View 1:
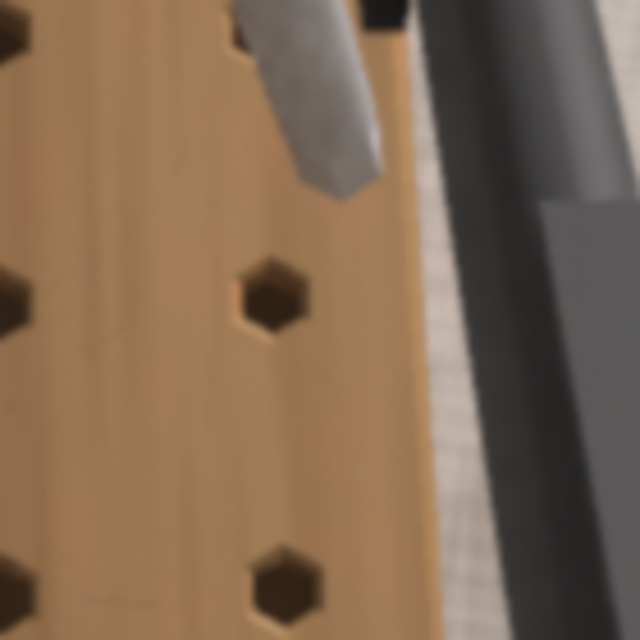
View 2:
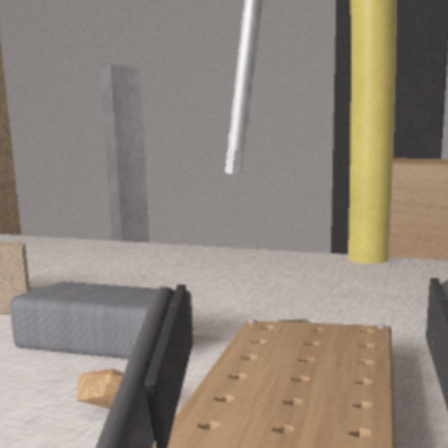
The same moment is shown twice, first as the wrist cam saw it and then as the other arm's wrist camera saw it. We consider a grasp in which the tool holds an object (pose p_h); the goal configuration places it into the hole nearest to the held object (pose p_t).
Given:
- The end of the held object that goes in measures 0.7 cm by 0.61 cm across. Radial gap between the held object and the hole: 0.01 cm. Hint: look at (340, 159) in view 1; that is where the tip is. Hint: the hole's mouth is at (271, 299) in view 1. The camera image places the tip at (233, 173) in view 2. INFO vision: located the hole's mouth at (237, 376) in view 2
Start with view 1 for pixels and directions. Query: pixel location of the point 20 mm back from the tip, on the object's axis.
(310, 67)
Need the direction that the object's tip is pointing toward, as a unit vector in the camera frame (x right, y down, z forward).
[0.16, 0.45, 0.88]
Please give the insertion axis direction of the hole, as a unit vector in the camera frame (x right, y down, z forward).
[0.01, 0.39, 0.92]
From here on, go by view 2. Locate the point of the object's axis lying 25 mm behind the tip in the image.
(240, 111)
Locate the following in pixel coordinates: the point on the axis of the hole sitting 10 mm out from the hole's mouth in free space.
(237, 354)
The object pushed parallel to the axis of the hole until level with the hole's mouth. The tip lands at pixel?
(237, 370)
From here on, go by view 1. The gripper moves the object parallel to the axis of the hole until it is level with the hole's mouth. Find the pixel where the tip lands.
(293, 377)
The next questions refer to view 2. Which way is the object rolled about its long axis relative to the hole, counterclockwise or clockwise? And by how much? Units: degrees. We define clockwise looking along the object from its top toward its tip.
0°
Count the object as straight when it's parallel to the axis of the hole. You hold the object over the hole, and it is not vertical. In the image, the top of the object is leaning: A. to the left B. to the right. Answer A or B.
B
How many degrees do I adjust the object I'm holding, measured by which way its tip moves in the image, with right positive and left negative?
8°
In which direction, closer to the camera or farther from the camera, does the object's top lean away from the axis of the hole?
Closer
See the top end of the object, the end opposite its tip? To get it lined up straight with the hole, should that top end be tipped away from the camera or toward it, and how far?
Away from the camera, 6 degrees.
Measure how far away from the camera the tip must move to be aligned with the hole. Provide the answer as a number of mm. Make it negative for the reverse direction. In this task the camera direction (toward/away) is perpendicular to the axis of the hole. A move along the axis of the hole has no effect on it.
-8.2
